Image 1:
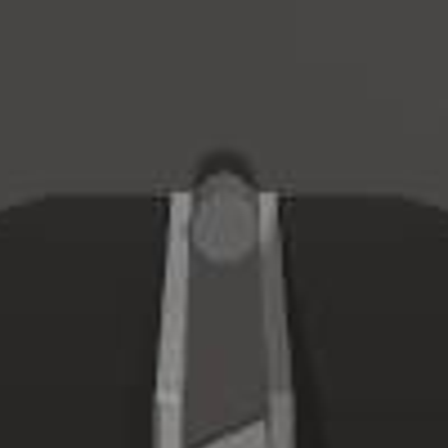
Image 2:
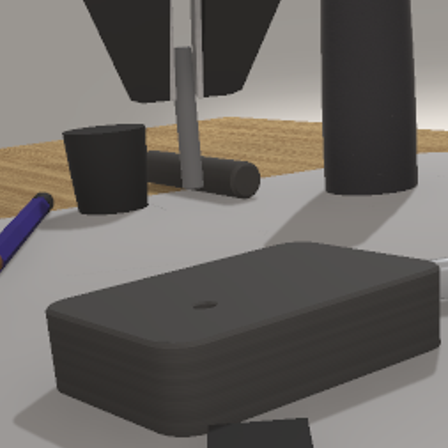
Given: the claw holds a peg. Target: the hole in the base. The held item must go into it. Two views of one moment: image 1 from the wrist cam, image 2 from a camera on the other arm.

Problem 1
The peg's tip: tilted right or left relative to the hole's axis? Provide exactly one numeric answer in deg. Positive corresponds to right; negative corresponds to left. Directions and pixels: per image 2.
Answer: 0.0
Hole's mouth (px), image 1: [223, 182]
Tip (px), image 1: [223, 201]
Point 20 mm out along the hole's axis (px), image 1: [223, 196]
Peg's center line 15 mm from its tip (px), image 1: [223, 216]
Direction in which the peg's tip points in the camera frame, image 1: [0.00, 0.02, 1.00]
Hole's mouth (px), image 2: [204, 305]
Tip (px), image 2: [193, 187]
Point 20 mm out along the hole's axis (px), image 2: [195, 209]
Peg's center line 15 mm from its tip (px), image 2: [186, 110]
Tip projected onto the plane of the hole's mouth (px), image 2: [204, 305]
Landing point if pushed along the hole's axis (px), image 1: [223, 183]
